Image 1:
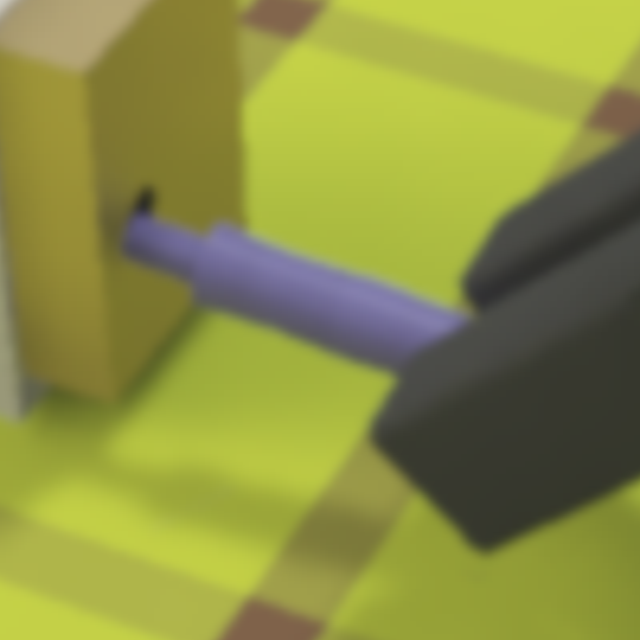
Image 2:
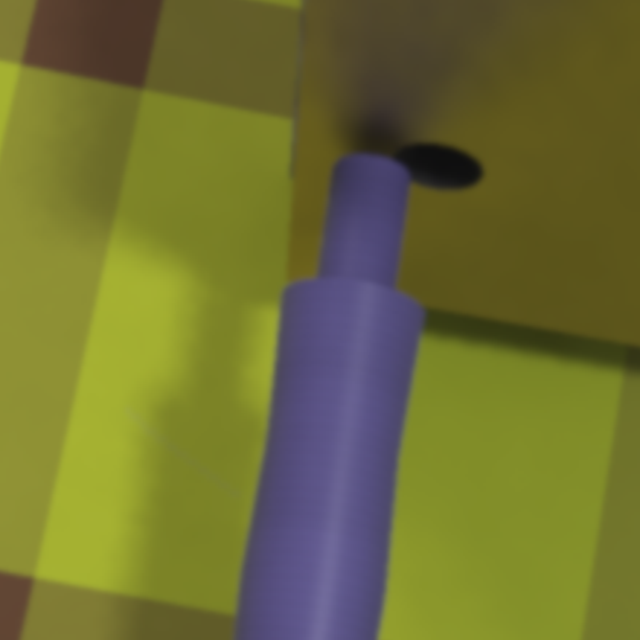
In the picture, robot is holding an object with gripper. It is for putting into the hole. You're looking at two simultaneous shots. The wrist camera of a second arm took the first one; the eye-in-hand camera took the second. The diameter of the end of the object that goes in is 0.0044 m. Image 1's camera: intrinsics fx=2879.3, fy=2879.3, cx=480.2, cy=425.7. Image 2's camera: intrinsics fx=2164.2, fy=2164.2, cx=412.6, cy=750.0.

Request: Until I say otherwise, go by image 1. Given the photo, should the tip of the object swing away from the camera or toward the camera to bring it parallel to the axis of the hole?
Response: away
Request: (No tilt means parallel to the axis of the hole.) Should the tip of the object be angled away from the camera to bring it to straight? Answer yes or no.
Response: yes
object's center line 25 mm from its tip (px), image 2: [309, 612]
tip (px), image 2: [371, 170]
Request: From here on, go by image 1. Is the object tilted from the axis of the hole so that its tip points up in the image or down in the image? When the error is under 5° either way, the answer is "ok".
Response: ok
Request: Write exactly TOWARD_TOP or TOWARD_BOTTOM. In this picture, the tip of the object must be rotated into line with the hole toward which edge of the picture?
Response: TOWARD_BOTTOM
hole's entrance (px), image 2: [438, 167]
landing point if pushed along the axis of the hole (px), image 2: [374, 156]
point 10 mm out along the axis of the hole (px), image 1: [239, 240]
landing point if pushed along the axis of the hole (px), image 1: [124, 234]
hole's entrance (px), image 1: [142, 211]
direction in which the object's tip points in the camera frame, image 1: [-0.92, -0.34, 0.19]
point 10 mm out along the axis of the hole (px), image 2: [410, 332]
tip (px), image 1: [132, 237]
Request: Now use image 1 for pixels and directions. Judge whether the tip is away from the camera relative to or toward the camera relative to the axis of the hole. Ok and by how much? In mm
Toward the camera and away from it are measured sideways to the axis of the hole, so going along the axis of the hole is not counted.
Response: toward, 2.5 mm
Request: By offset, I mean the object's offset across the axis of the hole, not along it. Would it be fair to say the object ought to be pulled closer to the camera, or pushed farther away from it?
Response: pushed
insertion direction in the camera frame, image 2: [0.15, -0.96, 0.24]
